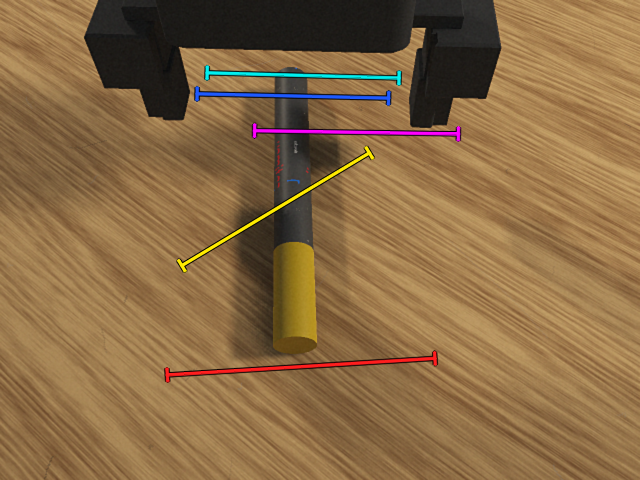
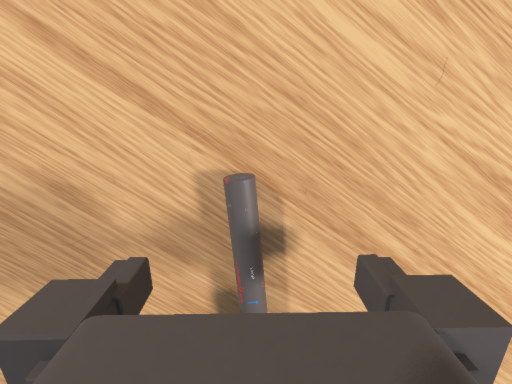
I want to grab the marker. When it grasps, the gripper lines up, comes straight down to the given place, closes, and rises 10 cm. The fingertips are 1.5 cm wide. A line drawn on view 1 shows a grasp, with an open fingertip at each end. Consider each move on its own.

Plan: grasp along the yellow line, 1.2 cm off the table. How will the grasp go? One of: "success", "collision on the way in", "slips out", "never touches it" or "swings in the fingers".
slips out

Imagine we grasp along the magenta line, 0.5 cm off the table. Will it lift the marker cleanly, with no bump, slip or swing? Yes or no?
Yes

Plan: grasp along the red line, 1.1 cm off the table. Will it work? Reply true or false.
false
